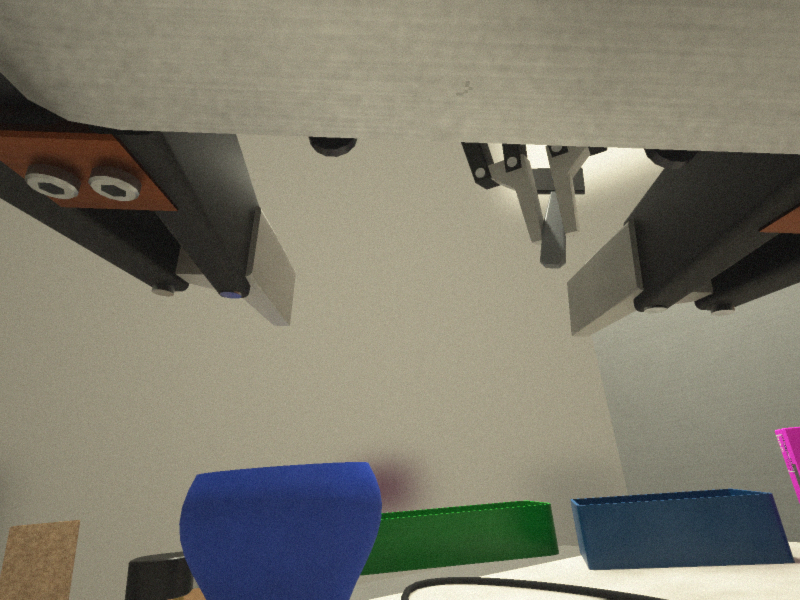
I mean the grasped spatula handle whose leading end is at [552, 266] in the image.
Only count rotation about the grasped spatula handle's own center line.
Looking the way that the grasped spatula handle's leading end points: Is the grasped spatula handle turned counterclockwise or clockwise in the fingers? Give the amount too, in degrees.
counterclockwise, 18°

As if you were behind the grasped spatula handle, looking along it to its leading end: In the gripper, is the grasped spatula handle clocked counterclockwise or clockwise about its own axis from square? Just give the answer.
counterclockwise

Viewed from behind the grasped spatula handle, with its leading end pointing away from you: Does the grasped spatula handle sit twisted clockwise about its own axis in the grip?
no
